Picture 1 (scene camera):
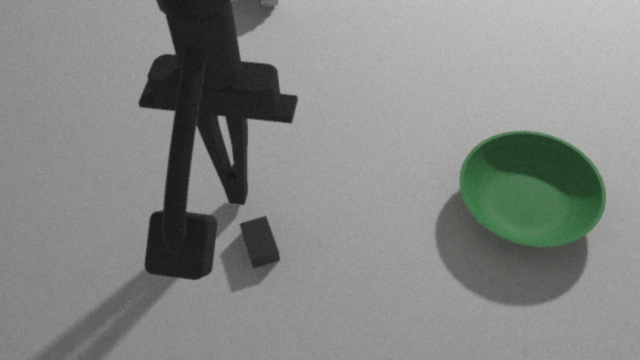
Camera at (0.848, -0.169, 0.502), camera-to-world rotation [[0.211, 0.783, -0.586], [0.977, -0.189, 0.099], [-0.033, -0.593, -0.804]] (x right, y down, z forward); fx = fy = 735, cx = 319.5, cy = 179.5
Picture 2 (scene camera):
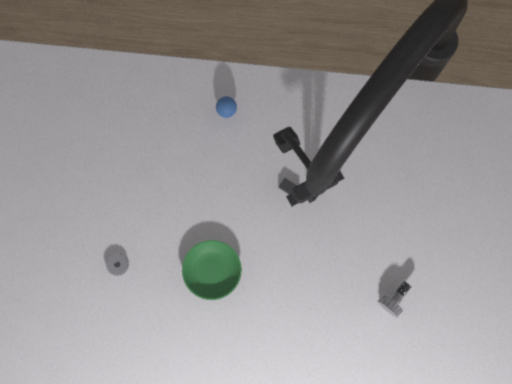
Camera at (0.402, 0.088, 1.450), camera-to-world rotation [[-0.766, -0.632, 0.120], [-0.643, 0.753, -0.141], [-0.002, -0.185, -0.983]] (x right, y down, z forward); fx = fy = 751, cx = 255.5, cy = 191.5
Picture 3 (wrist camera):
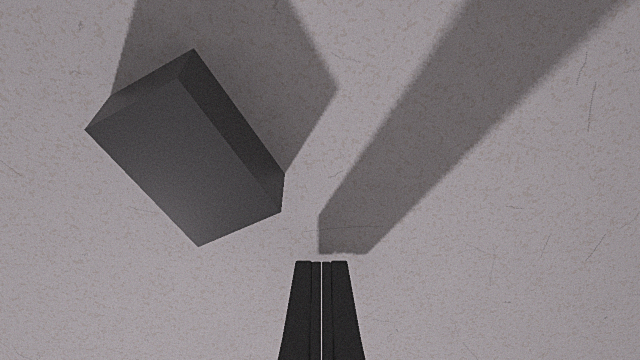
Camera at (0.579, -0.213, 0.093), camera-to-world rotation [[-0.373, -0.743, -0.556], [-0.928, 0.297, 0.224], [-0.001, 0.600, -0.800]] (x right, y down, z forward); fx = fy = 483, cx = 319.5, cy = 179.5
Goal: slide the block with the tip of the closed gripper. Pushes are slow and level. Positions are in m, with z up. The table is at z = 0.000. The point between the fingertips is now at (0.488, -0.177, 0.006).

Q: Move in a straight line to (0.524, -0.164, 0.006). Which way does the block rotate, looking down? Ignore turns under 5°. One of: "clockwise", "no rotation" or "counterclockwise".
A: clockwise
